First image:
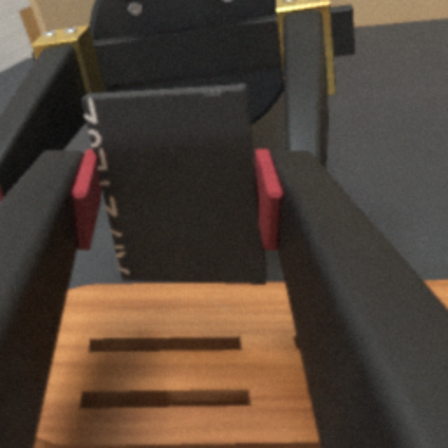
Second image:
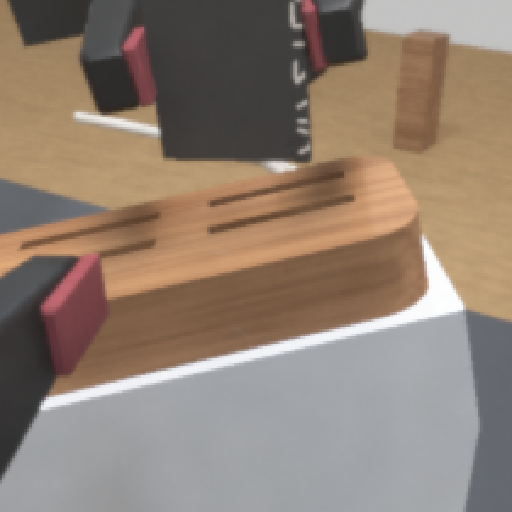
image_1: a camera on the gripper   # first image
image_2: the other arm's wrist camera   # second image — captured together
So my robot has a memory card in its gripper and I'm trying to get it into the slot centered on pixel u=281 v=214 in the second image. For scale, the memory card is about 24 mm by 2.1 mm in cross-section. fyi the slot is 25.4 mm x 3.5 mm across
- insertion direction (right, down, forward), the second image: [0.17, 0.86, 0.48]
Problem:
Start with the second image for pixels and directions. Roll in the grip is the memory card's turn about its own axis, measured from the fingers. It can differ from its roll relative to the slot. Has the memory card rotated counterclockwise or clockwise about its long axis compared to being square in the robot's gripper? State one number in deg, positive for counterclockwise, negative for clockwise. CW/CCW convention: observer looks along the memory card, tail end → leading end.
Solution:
-16
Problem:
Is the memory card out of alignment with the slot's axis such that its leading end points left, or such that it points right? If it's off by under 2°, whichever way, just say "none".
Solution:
left
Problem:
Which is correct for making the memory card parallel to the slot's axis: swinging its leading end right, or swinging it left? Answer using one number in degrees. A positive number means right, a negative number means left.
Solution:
9
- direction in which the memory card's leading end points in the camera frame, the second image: [0.02, 0.88, 0.47]
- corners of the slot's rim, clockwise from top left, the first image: x=89, y=338, x=240, y=336, x=242, y=350, x=87, y=352
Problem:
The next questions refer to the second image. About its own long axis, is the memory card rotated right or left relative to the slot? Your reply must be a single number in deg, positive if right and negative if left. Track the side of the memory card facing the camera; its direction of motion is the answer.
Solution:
-17
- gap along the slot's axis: 12 mm
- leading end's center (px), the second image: x=237, y=159
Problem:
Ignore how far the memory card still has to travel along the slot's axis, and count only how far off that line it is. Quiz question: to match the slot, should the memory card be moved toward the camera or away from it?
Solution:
Away from it
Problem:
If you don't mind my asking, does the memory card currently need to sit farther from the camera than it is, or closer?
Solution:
farther
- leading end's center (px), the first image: x=193, y=279
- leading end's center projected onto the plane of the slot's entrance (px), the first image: x=192, y=336
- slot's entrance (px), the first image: x=165, y=344
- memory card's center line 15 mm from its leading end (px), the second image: x=228, y=64
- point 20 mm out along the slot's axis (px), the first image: x=164, y=240
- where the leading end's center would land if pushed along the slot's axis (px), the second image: x=254, y=224
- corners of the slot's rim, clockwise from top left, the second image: x=207, y=227, x=352, y=194, x=355, y=201, x=207, y=235
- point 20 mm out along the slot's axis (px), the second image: x=252, y=99
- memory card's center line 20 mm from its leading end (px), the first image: x=174, y=168
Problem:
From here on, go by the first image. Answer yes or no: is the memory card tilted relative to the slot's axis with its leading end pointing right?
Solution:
yes
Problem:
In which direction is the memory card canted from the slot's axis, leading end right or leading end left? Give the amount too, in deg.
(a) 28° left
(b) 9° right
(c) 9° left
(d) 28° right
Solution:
b
